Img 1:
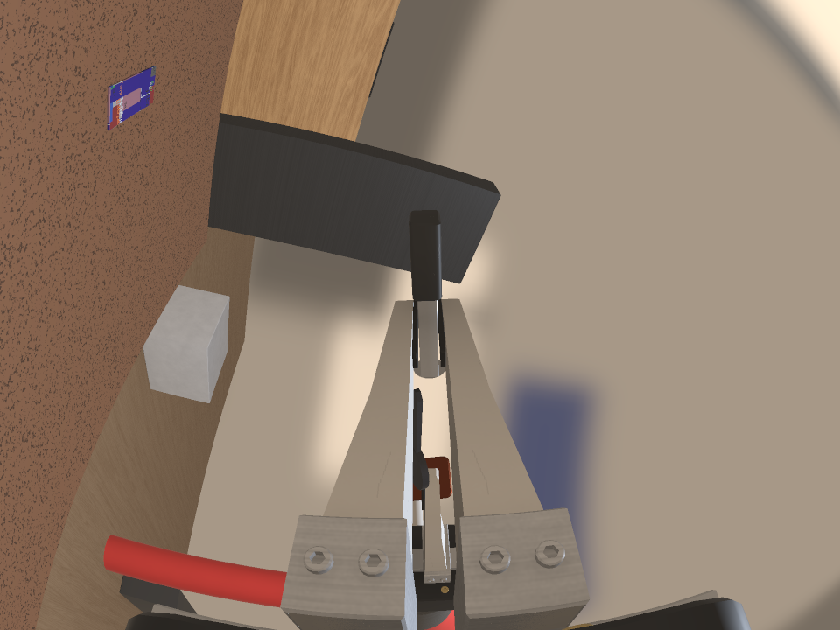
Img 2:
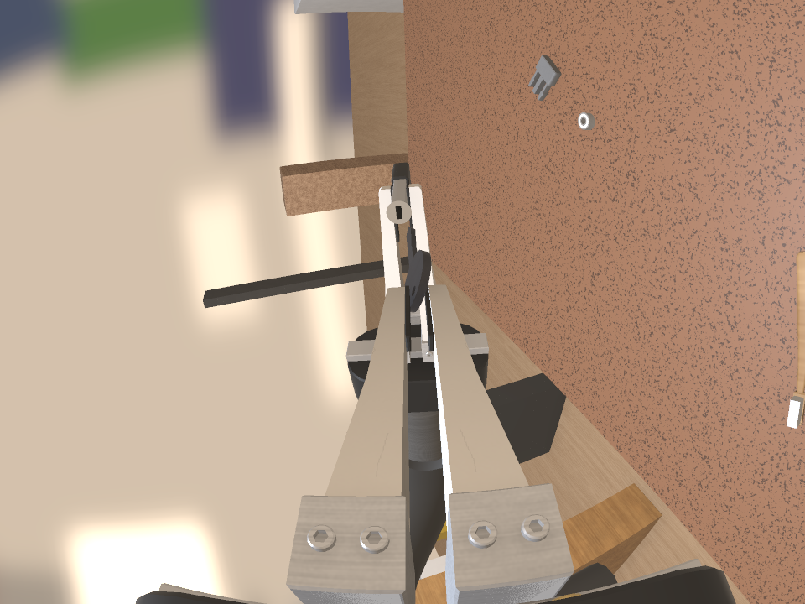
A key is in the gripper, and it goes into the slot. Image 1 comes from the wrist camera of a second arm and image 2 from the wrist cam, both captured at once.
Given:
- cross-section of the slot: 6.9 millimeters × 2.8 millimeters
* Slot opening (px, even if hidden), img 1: [429, 368]
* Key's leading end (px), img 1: [417, 390]
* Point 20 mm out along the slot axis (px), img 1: [430, 405]
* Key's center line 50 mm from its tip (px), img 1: [414, 472]
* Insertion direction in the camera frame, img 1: [-0.04, -0.85, -0.52]
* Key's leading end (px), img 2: [410, 228]
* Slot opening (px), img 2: [399, 212]
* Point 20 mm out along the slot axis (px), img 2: [397, 231]
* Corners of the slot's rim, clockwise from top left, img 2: [395, 206], [401, 205], [402, 218], [396, 219]
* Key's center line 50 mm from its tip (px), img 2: [417, 290]
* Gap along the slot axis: 6 mm
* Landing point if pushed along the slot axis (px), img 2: [410, 223]
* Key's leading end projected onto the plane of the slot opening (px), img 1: [416, 378]

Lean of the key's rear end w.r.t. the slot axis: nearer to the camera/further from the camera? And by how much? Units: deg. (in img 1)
Nearer, 1.2°

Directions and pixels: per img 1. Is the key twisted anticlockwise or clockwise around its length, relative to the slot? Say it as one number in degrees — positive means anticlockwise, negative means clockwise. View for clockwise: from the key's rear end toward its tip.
-23.4

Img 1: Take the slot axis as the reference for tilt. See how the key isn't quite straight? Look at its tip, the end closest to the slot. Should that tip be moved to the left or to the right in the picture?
Left

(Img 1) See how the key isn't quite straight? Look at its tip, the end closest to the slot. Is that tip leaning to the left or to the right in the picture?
Right

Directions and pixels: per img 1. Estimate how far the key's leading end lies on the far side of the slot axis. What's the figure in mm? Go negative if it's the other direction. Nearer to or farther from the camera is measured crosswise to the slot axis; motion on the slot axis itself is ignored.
-6

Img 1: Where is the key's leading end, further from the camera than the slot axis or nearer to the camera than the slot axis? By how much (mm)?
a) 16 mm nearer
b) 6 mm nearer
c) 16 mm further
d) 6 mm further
b

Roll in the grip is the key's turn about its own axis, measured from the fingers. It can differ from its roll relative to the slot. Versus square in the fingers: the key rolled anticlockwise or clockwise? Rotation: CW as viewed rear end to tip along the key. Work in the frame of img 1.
Clockwise

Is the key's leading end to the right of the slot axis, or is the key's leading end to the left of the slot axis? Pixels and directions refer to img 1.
Left

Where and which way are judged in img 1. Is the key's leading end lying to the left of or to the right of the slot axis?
Left

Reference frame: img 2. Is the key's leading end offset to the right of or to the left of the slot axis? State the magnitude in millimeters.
Right, 6 mm

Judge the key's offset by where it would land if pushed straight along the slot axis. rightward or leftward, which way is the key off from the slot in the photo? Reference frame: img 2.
rightward
